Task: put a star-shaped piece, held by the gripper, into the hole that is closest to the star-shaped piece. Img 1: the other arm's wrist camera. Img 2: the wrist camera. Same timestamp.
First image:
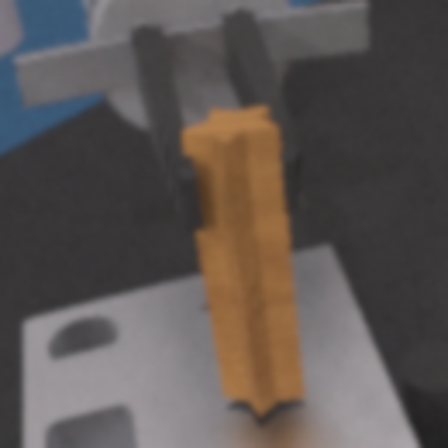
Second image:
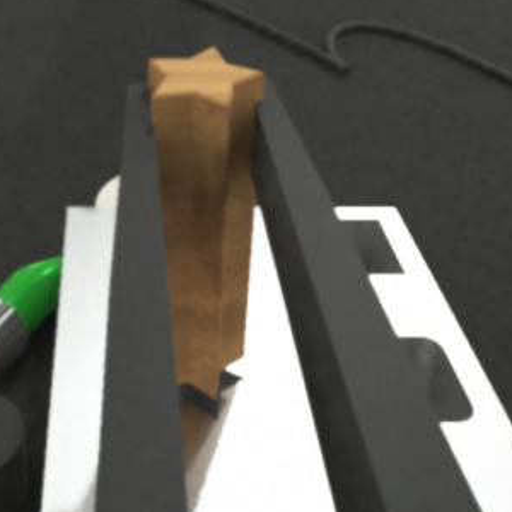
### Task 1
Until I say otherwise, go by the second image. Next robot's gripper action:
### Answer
Tilt the star-shaped piece's tail end 2.6 deg right and 3.4 deg away from the camera, pivoting on its tip. Shift the star-shaped piece 0.5 mm right and 1.5 mm towards the camera. Then push it straight in.
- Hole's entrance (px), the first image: (266, 397)
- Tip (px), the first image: (266, 389)
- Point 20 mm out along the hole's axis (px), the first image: (255, 345)
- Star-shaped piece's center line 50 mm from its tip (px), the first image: (246, 240)
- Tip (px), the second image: (195, 361)
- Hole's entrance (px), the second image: (195, 378)
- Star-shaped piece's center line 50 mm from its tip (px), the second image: (198, 208)
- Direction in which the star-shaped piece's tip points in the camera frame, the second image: [0.01, 0.86, 0.51]
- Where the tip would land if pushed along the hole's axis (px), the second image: (194, 373)
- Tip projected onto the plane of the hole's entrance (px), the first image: (268, 401)
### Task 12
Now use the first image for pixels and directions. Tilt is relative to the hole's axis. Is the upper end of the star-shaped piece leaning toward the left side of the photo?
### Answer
No
